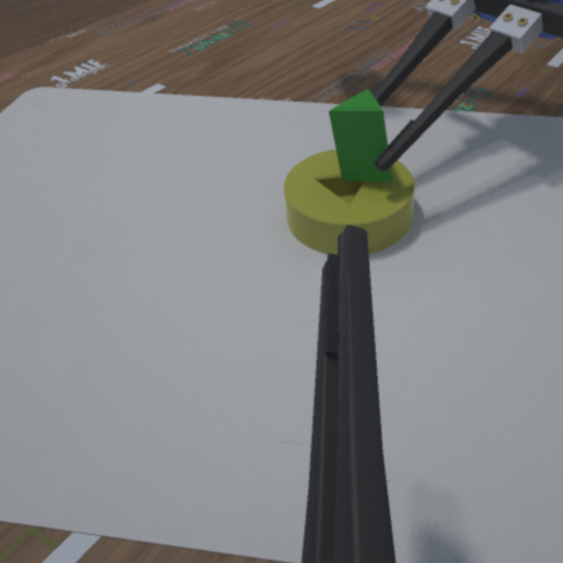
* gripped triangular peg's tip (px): [371, 174]
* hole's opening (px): [344, 184]
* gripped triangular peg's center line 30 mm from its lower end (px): [362, 117]
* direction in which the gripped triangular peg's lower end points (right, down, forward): [0.15, 0.79, 0.59]
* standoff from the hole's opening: 1.9 mm
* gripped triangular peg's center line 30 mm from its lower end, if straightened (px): [372, 118]
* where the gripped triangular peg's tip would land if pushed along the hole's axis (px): [371, 177]

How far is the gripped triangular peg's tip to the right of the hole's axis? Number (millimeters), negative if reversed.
+12.8

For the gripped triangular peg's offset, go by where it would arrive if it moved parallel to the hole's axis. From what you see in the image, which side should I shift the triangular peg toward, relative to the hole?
The left

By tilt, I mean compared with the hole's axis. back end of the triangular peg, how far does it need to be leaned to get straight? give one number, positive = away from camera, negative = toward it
-3°

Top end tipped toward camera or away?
away

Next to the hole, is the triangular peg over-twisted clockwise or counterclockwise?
counterclockwise

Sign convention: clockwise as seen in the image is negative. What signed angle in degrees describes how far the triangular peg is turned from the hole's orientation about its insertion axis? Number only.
34

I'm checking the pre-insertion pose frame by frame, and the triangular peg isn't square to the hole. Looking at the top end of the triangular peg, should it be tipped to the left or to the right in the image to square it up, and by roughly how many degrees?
To the right, about 8°

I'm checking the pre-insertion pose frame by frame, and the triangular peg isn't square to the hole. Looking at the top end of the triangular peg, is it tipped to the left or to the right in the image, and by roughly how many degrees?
To the left, about 8°

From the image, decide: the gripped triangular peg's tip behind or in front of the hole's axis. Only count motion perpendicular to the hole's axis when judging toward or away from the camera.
behind

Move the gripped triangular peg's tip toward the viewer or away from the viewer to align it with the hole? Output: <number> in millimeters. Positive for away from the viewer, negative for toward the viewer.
-5.1
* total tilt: 9°
